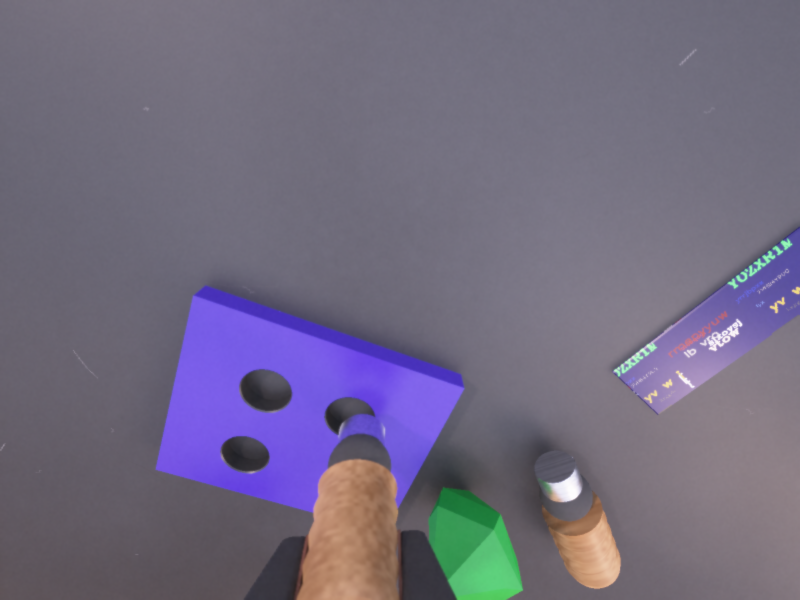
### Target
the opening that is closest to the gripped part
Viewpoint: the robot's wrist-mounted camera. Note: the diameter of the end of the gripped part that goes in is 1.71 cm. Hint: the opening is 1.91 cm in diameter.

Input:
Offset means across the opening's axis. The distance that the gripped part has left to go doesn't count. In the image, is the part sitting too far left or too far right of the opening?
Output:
Right

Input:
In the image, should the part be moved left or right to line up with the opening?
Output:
Left

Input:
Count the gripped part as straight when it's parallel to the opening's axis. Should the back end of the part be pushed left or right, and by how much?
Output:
Left, 2.0°

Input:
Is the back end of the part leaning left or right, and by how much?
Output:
Right, 2.0°

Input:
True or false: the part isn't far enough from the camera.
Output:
True
